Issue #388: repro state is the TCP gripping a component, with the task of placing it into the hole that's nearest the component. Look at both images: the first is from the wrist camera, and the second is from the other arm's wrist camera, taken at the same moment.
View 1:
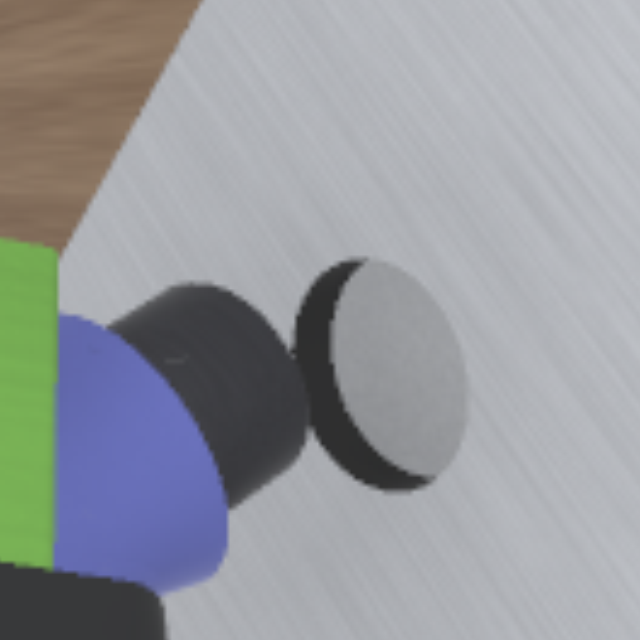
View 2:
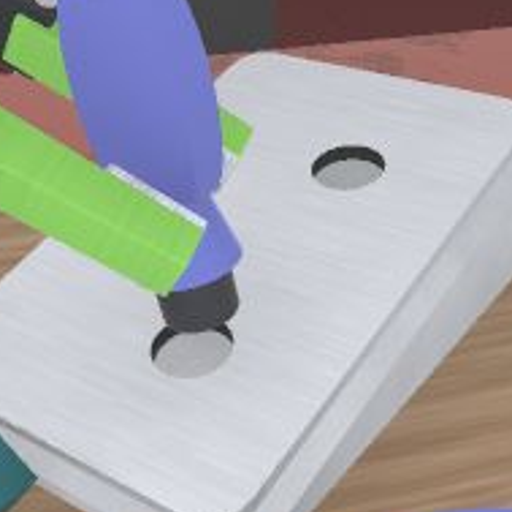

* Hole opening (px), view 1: [375, 377]
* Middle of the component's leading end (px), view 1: [232, 376]
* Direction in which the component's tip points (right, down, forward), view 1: [0.75, -0.51, 0.42]
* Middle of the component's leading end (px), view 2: [202, 312]
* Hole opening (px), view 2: [191, 346]
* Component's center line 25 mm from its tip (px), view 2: [170, 199]
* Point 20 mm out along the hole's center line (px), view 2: [174, 276]
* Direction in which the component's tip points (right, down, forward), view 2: [0.25, 0.80, 0.55]
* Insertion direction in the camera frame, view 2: [0.18, 0.65, 0.74]
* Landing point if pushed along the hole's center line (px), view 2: [210, 348]
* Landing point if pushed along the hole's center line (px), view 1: [339, 343]

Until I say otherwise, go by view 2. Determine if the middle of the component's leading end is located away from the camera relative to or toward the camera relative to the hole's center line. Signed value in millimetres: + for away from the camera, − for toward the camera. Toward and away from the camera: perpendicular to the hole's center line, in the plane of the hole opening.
-2

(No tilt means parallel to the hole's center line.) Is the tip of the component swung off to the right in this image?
Yes.

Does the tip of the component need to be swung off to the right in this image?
No.

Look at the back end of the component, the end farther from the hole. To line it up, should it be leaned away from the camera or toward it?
Toward it

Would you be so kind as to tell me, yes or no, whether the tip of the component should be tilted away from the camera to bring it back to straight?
Yes
